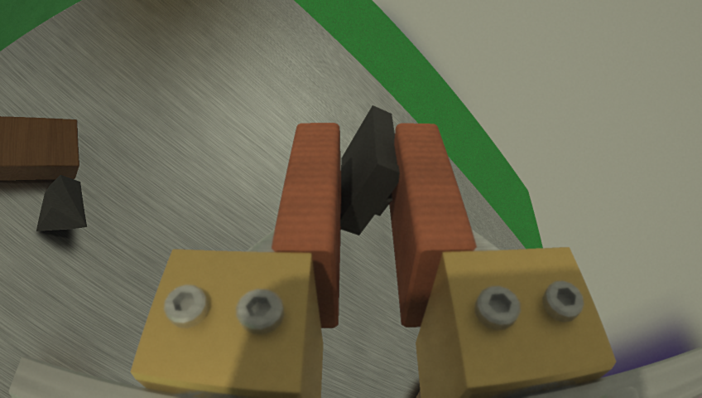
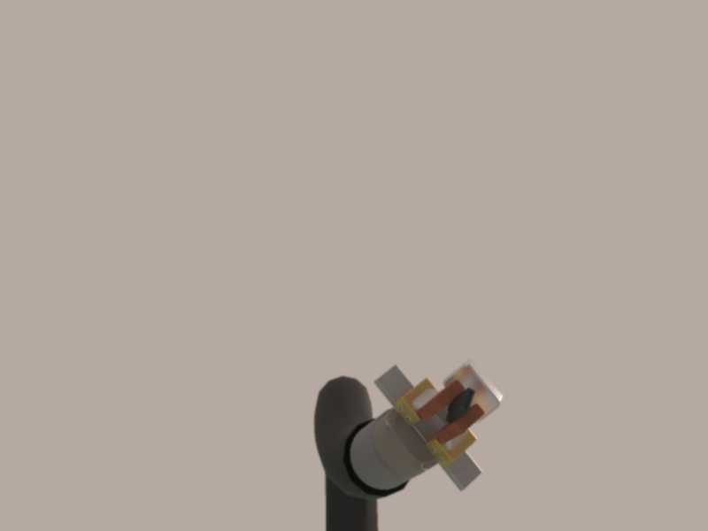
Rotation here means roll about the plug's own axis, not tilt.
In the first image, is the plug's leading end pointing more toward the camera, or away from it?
away
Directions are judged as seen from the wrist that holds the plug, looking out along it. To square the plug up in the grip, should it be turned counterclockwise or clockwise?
counterclockwise
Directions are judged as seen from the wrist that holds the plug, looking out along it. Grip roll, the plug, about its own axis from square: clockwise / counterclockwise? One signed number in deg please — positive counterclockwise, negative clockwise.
-25.7
